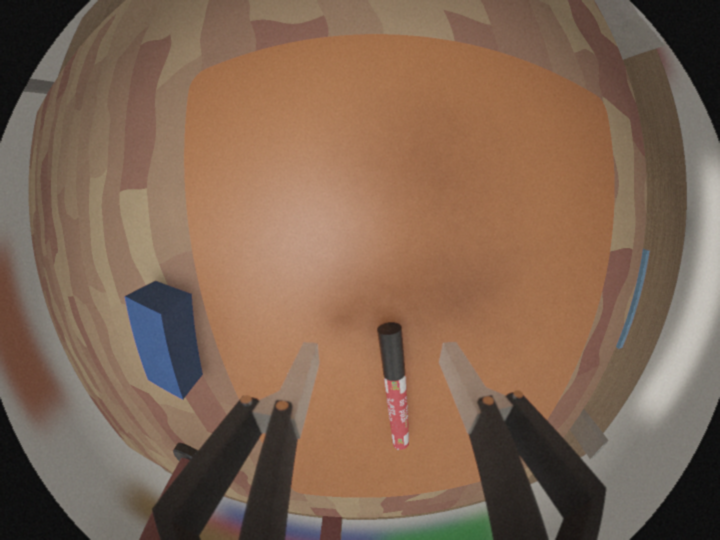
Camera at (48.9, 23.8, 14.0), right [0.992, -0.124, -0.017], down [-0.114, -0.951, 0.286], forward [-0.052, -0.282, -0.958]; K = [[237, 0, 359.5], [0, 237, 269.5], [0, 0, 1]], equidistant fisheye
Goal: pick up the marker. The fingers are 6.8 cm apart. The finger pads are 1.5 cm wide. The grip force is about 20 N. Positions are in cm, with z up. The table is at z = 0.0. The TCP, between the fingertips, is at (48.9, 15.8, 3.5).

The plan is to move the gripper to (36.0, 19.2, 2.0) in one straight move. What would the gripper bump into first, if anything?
The plastic block

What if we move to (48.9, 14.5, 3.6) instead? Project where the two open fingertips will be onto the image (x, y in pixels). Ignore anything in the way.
(323, 372) and (439, 370)

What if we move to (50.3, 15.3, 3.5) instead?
(345, 358) and (463, 355)

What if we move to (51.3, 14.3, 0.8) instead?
(365, 344) and (462, 341)

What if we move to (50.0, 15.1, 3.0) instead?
(341, 357) and (456, 355)

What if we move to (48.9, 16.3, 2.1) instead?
(320, 332) and (434, 332)
